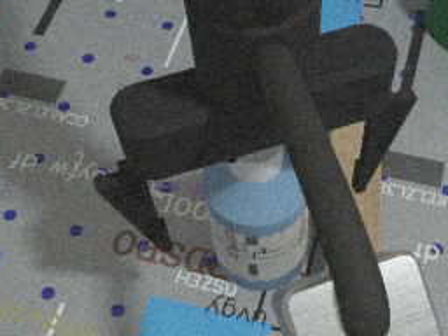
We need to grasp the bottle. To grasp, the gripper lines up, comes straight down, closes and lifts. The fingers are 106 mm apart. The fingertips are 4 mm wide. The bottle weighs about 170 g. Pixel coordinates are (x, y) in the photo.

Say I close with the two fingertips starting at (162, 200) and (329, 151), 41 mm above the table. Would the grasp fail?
Yes
